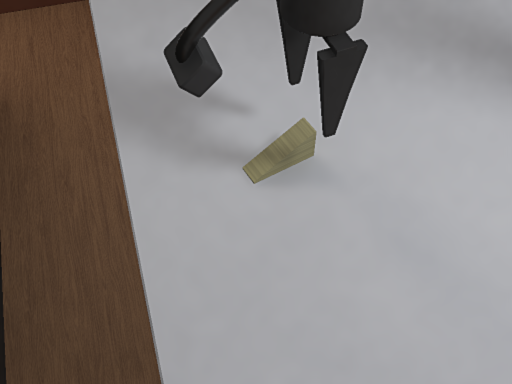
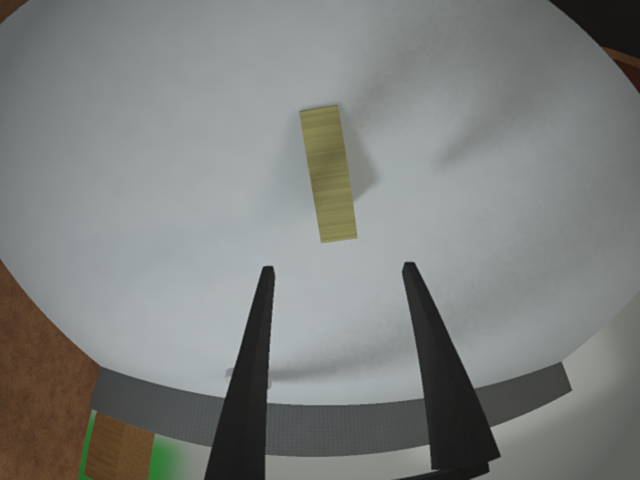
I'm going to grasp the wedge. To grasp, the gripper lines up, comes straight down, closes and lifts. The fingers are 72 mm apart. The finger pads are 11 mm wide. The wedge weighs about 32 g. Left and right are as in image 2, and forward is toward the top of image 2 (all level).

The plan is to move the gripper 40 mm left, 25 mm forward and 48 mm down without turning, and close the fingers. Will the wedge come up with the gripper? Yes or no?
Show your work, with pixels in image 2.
Open fingertips: [220, 189] and [330, 184]
Their height above the table: 15 mm
Way in: a finger hits the wedge at [337, 200].
Answer: No

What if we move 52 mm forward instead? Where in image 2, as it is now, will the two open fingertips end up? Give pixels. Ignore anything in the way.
[261, 190] and [425, 187]

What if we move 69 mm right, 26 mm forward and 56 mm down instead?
[385, 179] and [476, 183]

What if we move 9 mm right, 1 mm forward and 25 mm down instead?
[293, 238] and [407, 235]

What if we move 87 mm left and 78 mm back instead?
[187, 329] and [268, 334]
